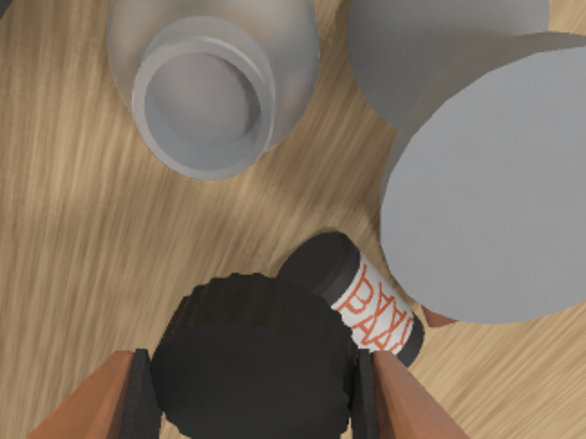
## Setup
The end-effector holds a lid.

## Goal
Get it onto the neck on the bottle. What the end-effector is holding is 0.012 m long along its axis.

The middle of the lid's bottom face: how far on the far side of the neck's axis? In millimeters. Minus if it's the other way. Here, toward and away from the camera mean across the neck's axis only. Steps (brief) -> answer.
Leading end at x=263, y=352, neck at x=203, y=115
Gap along the axis ≈ 43.7 mm
Pushed straight on, it lands at x=268, y=218
Its miss has a component of 91.8 px to the far side
Scale that way ≈ 4.45 px/mm
Offset = 91.8 / 4.45 = 20.6 mm
Answer: 20.6
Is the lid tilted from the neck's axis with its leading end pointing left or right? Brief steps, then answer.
Leading end at x=263, y=352
10 mm back along its center line: x=251, y=392
If it were straight, that would be at x=262, y=394
The difference has a component of 11.2 px left
At about 5.91 px/mm, that's 11.2 / 5.91 = 1.9 mm
Its tail end leans asin(1.9 / 10) = 11° that way, so its leading end points right
Answer: Right
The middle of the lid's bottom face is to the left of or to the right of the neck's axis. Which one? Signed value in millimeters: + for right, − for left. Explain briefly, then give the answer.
Leading end at x=263, y=352, neck at x=203, y=115
Gap along the axis ≈ 43.7 mm
Pushed straight on, it lands at x=268, y=218
Its miss has a component of 74.7 px right
Scale that way ≈ 4.76 px/mm
Offset = 74.7 / 4.76 = 15.7 mm
Answer: 15.7
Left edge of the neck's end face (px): x=134, y=105
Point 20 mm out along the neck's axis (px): x=193, y=166
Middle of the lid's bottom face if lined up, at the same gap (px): x=177, y=244
